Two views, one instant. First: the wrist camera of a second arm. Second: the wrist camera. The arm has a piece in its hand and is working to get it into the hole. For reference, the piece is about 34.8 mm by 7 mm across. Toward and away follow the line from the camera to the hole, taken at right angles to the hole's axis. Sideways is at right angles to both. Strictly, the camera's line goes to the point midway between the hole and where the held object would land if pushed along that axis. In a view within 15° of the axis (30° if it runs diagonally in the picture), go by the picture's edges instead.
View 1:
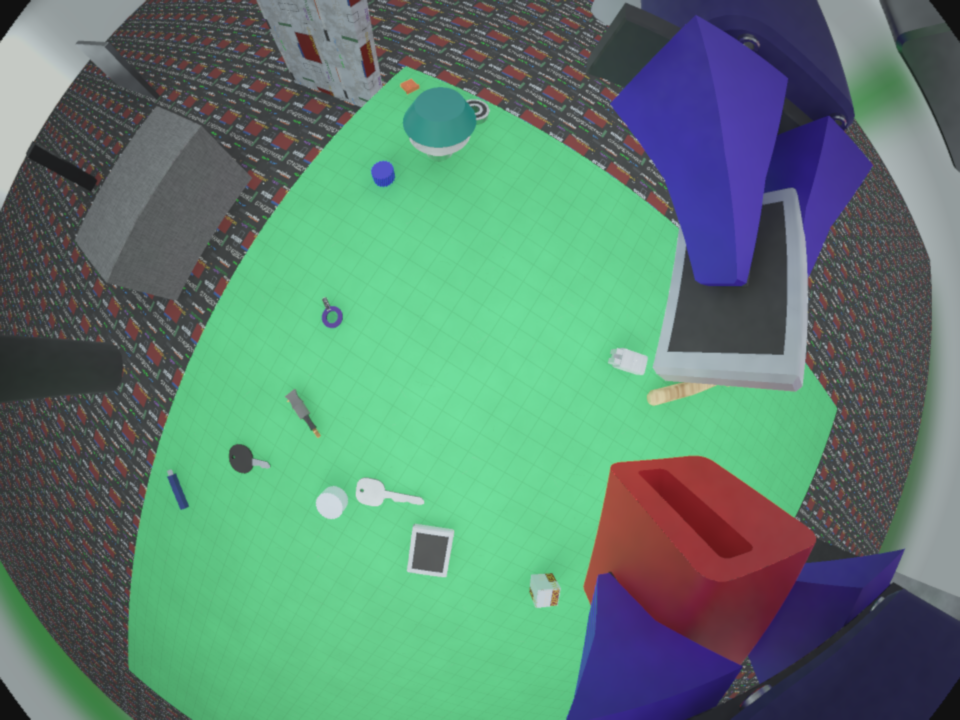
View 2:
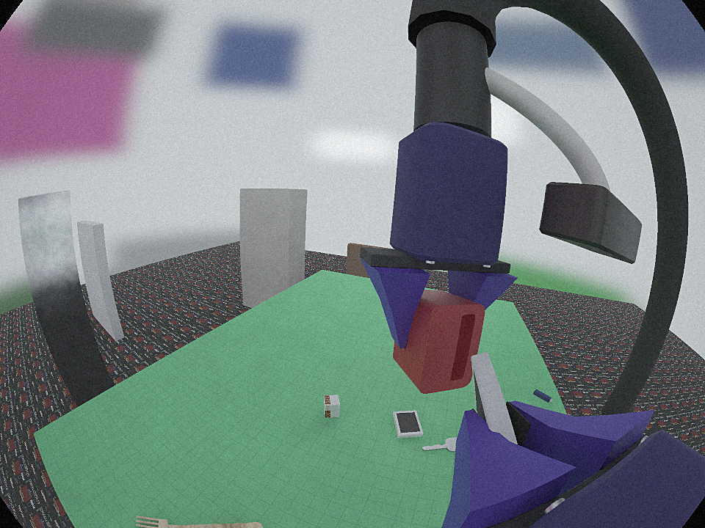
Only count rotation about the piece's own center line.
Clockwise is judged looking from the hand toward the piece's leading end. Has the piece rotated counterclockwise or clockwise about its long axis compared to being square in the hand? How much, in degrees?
counterclockwise, 23°
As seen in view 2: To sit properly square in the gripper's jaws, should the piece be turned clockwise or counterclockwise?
clockwise
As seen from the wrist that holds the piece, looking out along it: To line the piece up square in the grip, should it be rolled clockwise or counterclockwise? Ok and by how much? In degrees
clockwise, 23°
